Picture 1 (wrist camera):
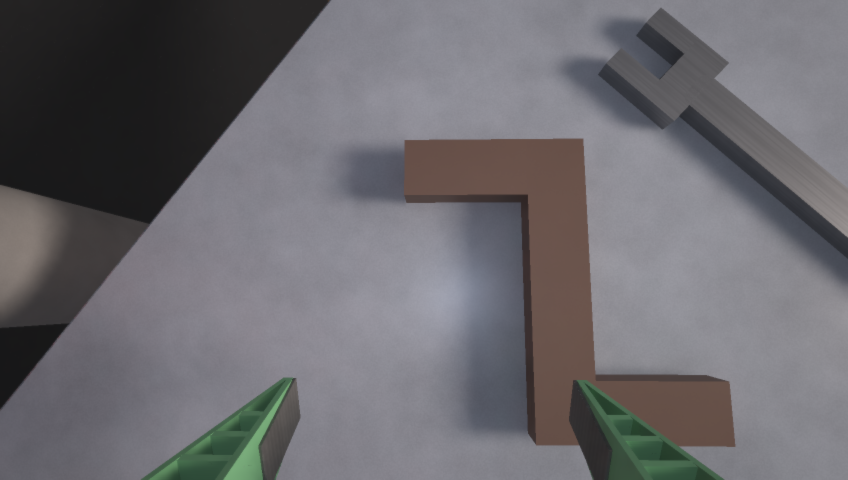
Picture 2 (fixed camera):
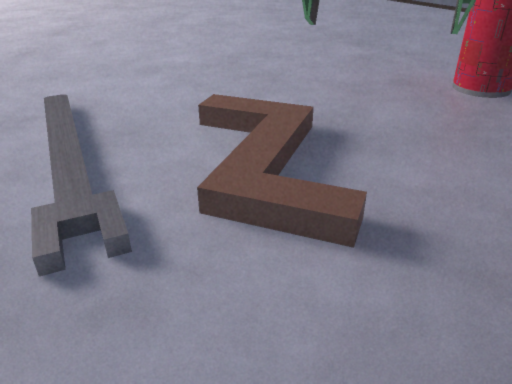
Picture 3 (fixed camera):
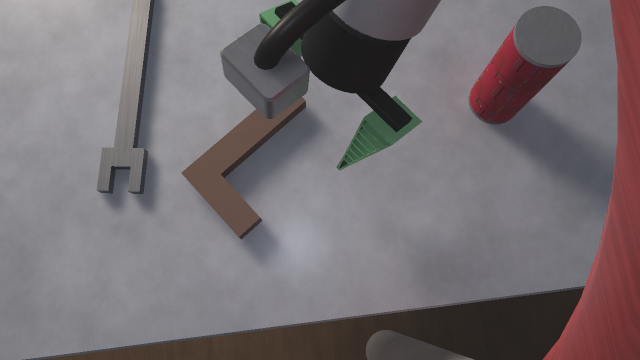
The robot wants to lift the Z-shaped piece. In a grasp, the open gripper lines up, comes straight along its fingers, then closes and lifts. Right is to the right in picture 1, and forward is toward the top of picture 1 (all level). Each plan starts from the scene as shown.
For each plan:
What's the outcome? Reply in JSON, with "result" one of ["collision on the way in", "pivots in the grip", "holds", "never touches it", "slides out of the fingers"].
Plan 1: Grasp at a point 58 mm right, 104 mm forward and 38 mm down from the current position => {"result": "never touches it"}
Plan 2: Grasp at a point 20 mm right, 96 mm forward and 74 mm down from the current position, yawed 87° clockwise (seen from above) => {"result": "holds"}
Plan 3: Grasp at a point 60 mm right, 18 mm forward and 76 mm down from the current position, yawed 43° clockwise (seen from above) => {"result": "collision on the way in"}
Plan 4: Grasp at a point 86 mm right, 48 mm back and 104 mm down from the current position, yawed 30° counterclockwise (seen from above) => {"result": "collision on the way in"}
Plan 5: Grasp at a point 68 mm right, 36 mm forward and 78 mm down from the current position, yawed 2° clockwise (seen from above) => {"result": "holds"}
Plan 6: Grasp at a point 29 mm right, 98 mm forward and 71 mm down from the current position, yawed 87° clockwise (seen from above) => {"result": "holds"}
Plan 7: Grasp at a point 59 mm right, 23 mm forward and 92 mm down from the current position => {"result": "collision on the way in"}
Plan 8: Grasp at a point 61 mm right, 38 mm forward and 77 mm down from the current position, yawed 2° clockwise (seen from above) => {"result": "holds"}
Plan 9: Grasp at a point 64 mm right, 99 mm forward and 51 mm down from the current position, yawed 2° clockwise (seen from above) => {"result": "never touches it"}
